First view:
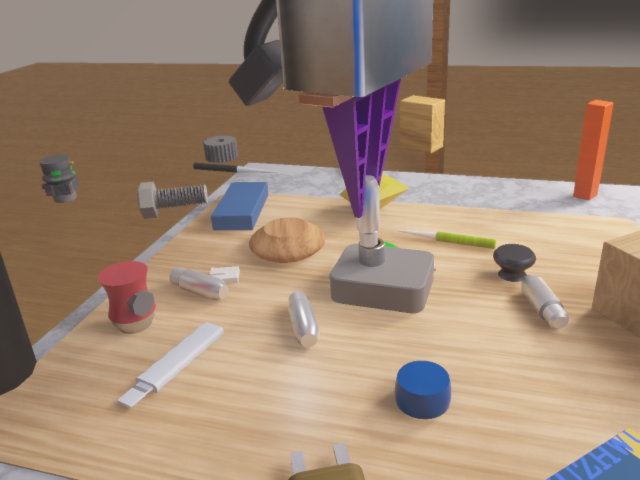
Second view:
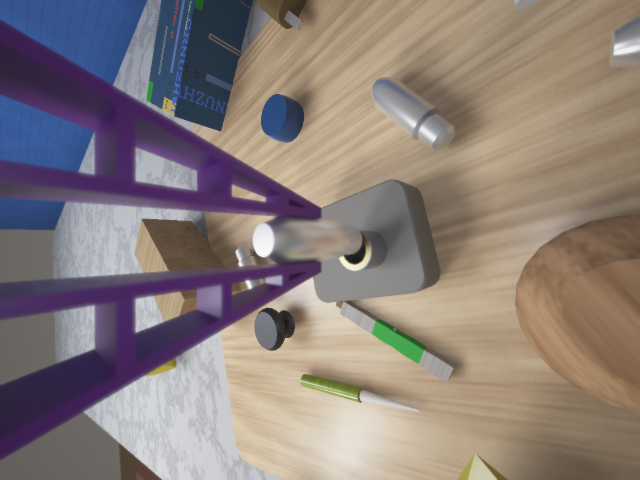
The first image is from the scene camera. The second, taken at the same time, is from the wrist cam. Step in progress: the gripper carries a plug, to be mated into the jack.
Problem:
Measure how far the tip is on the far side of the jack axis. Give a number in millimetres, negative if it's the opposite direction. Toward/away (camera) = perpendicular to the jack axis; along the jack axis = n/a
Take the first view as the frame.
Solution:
-4.6

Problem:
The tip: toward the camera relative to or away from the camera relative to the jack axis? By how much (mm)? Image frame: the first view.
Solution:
Toward, 4.6 mm

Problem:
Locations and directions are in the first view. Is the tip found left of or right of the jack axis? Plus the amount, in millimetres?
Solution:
Left, 2.2 mm
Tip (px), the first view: (368, 244)
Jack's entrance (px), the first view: (371, 242)
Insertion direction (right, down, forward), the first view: [0.05, 0.89, 0.46]
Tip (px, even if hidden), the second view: (352, 239)
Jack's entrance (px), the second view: (353, 250)
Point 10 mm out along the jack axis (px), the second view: (341, 251)
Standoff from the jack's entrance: 0.7 mm
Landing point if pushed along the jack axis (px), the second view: (353, 239)
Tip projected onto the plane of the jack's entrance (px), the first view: (368, 245)

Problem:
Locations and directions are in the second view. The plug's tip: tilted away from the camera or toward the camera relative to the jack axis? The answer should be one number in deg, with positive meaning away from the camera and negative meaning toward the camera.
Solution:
0
